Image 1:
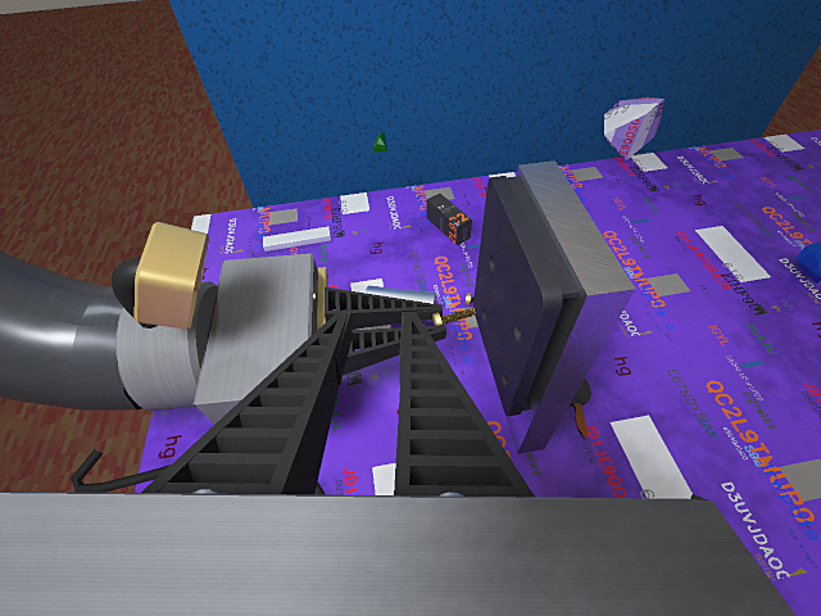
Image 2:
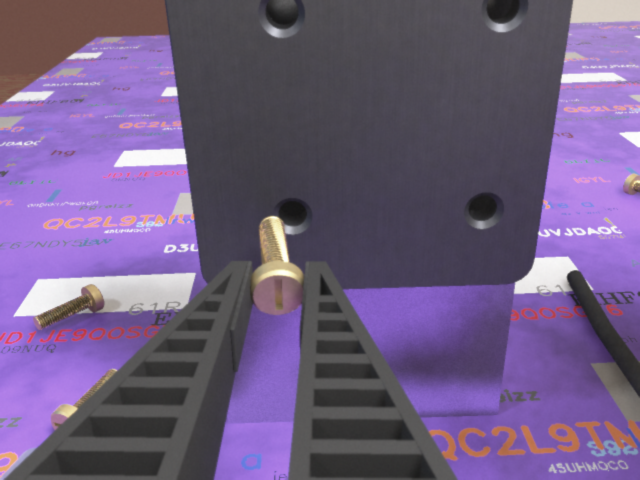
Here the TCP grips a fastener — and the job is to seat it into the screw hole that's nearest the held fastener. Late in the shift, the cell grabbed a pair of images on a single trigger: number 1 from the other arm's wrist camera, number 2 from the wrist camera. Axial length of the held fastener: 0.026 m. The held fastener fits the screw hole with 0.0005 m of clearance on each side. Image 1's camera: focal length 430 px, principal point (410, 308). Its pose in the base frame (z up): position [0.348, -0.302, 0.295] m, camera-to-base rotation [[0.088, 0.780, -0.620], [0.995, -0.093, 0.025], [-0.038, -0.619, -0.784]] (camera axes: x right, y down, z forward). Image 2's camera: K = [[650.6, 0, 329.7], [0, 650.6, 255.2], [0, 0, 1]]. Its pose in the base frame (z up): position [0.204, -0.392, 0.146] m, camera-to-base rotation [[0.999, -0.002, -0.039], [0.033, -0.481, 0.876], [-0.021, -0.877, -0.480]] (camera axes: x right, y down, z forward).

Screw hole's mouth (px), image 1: (483, 315)
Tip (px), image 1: (474, 311)
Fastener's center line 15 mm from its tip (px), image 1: (451, 317)
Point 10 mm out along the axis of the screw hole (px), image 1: (468, 317)
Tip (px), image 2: (272, 226)
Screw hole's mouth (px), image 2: (292, 216)
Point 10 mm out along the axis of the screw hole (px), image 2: (291, 235)
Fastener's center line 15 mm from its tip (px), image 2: (275, 263)
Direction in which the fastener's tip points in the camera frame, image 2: [-0.12, -0.57, 0.82]
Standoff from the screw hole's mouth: 5.0 mm
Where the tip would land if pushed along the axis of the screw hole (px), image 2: (273, 217)
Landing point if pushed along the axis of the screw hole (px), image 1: (481, 310)
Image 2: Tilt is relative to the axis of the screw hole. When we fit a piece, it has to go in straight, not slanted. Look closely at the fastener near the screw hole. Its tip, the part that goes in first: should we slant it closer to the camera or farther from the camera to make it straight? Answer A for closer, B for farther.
B
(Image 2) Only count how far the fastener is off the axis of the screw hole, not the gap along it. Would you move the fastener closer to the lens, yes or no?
Yes
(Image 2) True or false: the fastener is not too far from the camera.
False
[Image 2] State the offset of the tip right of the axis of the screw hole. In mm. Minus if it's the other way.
-4.6
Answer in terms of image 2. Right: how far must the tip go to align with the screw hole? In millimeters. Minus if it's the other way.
4.6
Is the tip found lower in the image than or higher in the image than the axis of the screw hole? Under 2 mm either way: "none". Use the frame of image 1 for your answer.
Higher
